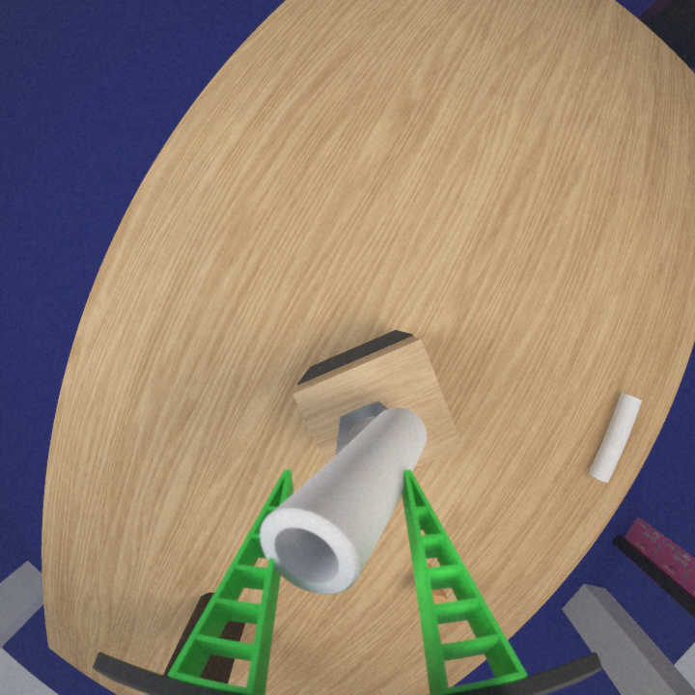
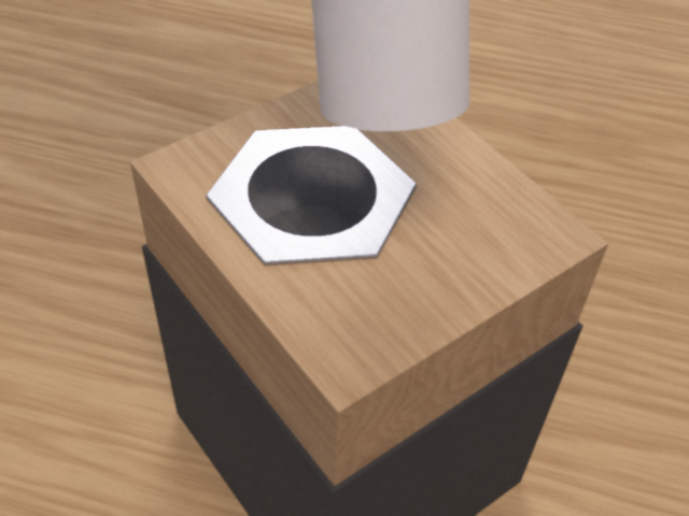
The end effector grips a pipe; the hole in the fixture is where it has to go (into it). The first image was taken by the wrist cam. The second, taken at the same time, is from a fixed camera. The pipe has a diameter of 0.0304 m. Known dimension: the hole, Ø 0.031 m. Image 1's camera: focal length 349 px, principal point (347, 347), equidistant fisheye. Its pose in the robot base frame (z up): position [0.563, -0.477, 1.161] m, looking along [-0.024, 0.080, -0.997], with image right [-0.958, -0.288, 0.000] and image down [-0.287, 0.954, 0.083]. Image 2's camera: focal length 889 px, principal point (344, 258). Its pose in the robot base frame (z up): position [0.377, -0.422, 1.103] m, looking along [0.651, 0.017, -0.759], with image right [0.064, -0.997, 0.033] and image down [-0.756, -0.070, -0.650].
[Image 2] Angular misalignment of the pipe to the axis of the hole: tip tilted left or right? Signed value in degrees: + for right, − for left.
6
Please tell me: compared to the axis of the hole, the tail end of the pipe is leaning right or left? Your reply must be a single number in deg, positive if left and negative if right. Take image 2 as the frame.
6
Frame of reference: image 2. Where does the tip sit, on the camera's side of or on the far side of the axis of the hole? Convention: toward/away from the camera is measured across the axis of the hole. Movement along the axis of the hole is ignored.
camera's side
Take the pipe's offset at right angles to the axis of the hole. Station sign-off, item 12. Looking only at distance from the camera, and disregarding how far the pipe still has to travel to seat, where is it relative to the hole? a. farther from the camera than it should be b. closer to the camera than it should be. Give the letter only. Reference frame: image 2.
b
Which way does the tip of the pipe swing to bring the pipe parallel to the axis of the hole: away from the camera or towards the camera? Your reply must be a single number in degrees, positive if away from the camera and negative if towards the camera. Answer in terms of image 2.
20
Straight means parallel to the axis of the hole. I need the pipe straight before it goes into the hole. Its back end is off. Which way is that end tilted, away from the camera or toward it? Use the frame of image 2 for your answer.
Away from the camera.
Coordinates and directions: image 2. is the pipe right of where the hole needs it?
yes
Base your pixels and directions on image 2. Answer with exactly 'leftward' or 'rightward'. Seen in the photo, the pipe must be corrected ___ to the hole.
leftward
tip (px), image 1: (398, 434)
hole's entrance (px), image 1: (372, 439)
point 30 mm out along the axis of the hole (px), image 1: (376, 458)
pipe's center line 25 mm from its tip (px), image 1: (386, 452)
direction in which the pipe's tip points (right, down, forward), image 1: [0.36, -0.09, 0.93]
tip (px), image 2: (394, 104)
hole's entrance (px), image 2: (312, 188)
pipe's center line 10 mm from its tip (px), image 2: (392, 56)
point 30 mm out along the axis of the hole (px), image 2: (313, 88)
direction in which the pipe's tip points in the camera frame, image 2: [0.07, 0.87, 0.48]
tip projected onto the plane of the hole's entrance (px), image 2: (383, 214)
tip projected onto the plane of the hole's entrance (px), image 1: (391, 417)
